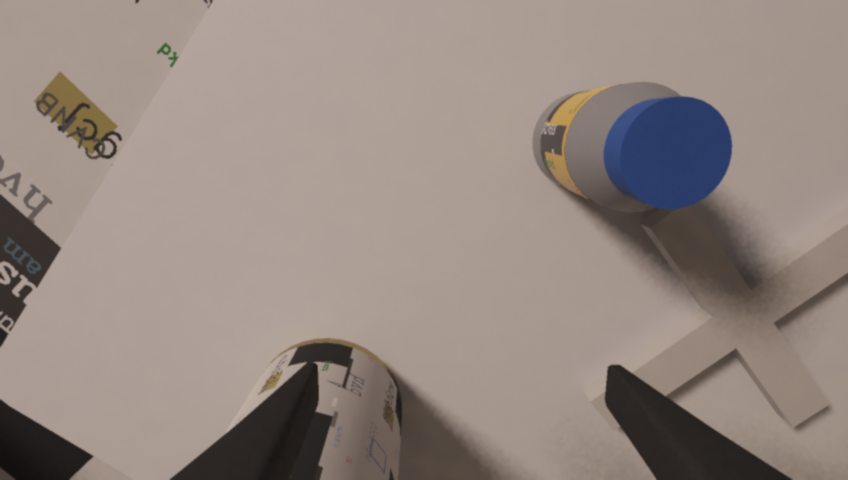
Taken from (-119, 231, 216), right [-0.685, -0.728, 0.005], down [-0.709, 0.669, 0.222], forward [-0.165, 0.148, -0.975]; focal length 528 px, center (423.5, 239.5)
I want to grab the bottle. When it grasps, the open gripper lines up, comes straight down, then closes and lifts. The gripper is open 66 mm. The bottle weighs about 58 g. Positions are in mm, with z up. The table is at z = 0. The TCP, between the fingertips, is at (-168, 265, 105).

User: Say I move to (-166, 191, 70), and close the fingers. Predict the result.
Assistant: It's held firmly, and lifts cleanly.
